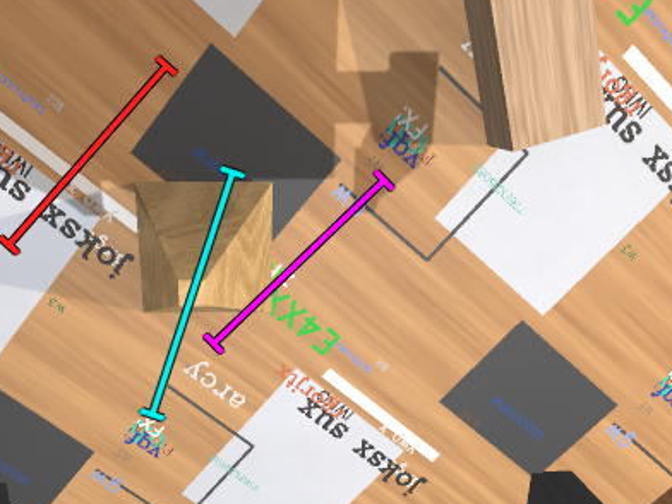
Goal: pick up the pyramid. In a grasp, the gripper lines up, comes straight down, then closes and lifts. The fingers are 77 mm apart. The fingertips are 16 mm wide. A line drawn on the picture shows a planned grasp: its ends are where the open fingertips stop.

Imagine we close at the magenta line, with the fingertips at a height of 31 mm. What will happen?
A finger catches its edge, and pushes it aside.
